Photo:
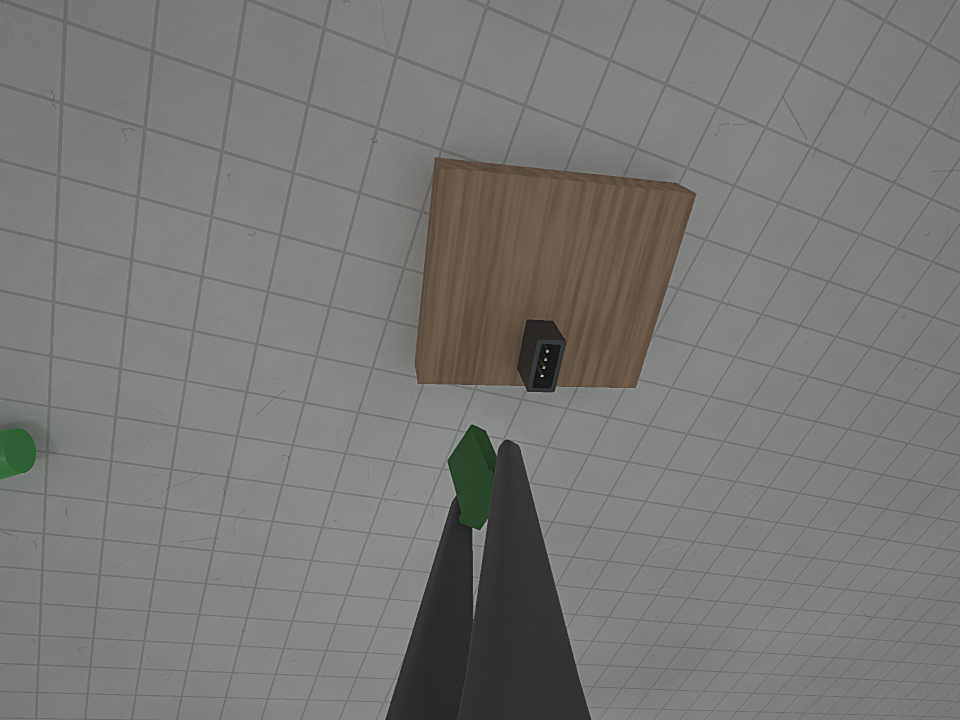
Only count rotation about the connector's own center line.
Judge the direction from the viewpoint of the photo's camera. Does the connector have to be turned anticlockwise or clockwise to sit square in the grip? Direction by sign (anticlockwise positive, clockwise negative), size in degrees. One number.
0
